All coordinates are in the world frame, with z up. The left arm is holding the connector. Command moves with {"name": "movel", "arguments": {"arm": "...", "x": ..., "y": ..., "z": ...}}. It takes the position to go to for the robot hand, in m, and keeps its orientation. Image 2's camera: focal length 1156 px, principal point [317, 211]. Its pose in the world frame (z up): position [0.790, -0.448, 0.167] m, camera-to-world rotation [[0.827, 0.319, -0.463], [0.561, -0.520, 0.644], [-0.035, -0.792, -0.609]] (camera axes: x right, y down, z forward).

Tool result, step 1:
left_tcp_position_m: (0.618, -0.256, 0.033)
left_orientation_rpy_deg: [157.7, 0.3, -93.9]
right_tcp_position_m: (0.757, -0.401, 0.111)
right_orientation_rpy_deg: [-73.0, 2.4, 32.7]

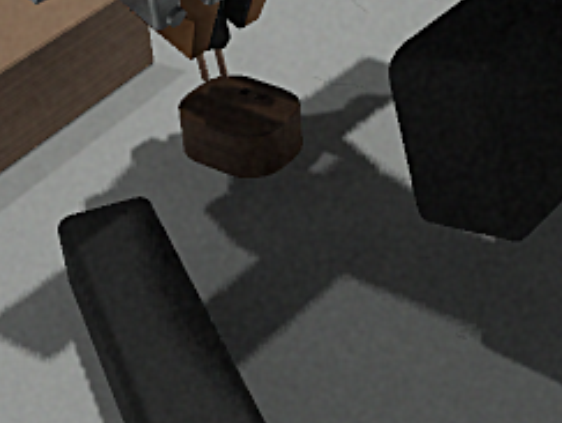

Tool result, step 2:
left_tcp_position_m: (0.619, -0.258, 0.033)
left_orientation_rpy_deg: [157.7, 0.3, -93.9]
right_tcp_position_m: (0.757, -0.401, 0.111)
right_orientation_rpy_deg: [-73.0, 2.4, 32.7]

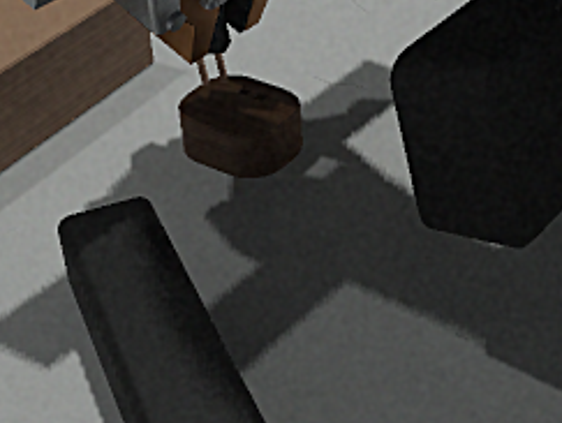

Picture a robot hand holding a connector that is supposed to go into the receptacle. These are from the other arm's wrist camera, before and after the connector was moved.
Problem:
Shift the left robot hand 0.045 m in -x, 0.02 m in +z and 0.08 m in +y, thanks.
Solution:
{"name": "movel", "arguments": {"arm": "left", "x": 0.574, "y": -0.178, "z": 0.053}}
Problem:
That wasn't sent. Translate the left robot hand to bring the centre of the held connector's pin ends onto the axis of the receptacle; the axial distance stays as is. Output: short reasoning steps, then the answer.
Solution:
Now at (0.619, -0.258, 0.033)
Move by (0.008, 0.005, 0.000)
x: 0.619 + 0.008 = 0.627
y: -0.258 + 0.005 = -0.253
z: 0.033 + 0.000 = 0.033
Final answer: {"name": "movel", "arguments": {"arm": "left", "x": 0.627, "y": -0.253, "z": 0.033}}
